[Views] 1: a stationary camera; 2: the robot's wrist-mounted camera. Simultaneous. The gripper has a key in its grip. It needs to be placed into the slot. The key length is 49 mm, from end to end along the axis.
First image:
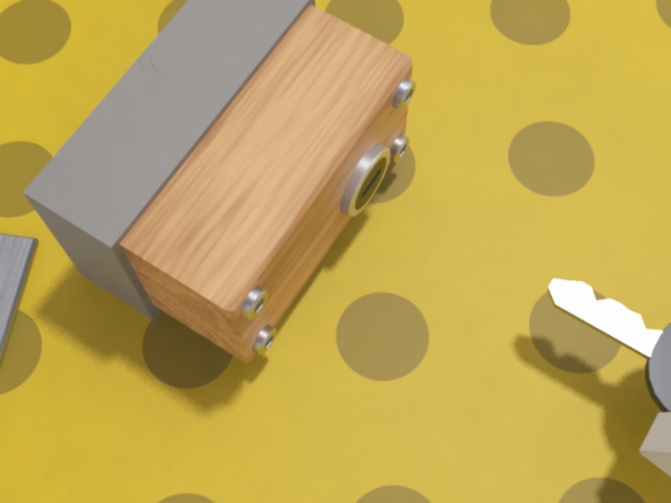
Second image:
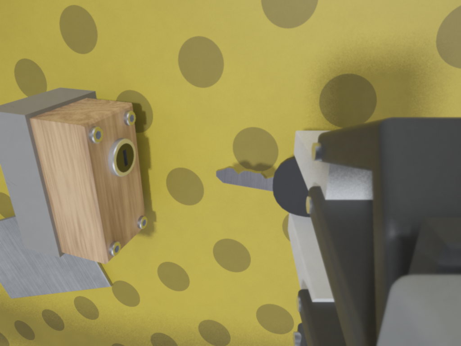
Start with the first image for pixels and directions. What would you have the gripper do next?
It's lined up and straight, so slide it straight in.
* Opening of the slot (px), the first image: (370, 183)
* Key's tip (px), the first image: (550, 284)
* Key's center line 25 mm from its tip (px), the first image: (658, 345)
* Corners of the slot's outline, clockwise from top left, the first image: (380, 168), (379, 173), (361, 199), (361, 194)
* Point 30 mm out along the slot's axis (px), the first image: (489, 250)
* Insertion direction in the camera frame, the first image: [-0.84, -0.49, 0.22]
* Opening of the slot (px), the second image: (125, 157)
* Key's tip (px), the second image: (216, 172)
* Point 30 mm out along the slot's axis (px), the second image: (185, 167)
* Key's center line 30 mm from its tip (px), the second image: (288, 184)
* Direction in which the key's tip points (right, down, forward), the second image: [-0.94, -0.15, 0.31]
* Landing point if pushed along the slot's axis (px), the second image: (125, 157)
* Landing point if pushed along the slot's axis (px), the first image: (370, 183)
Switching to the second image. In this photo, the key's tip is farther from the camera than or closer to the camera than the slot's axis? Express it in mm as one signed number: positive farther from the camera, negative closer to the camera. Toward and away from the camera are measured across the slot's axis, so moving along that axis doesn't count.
0.0
